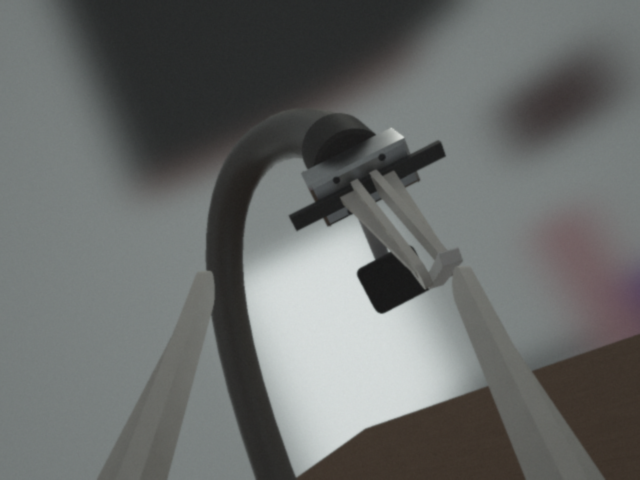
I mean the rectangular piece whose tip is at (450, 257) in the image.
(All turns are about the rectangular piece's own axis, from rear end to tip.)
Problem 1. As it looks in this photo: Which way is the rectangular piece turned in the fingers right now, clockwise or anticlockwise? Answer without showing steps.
clockwise
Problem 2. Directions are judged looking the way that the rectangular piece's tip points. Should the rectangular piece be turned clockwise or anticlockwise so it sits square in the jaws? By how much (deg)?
clockwise, 10°
